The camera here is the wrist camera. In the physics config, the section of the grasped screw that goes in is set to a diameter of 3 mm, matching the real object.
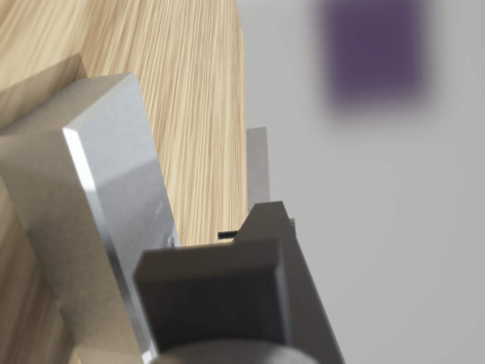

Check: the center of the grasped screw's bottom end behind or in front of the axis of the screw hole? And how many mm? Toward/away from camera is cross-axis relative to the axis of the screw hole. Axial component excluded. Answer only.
in front, 0.5 mm
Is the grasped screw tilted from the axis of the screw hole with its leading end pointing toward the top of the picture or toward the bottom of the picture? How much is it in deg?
0°
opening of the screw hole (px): (173, 248)
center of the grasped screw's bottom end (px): (218, 235)
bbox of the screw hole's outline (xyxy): [171, 242, 174, 253]
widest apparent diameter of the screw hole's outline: 11 px
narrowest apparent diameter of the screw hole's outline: 3 px
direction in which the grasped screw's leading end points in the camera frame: [-0.99, 0.11, 0.12]
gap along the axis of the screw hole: 16.4 mm
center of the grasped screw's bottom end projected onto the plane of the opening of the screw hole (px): (172, 240)
